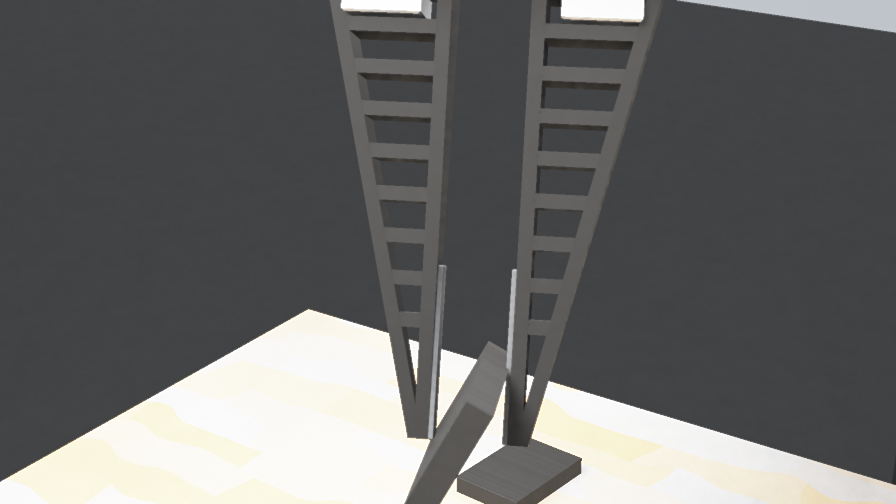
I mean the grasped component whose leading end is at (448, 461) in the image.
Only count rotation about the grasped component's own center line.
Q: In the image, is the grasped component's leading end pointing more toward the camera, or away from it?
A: Toward

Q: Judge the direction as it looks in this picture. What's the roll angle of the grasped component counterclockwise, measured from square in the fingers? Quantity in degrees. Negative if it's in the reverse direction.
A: -28

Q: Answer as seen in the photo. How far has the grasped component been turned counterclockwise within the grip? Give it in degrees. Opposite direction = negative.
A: -28

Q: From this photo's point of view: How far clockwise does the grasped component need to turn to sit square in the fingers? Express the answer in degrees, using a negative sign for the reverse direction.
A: -28

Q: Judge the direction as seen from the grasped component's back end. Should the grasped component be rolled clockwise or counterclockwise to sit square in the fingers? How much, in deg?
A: Clockwise, 28 deg
